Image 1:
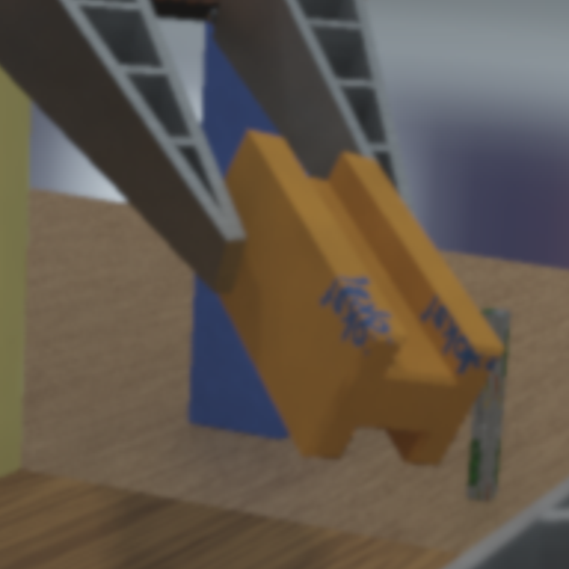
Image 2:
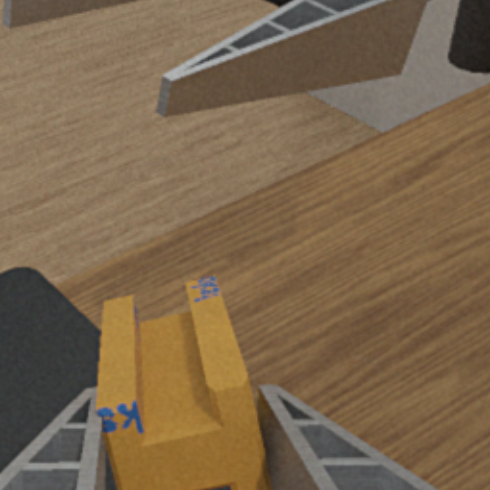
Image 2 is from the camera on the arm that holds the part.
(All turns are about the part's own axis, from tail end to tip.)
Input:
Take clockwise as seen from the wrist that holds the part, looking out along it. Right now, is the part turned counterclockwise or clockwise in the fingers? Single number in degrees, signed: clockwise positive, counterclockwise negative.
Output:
-13
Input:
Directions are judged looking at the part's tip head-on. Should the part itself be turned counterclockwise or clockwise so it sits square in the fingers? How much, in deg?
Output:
13° counterclockwise
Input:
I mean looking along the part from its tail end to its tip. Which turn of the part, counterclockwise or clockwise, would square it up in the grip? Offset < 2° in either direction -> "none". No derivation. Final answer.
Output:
clockwise
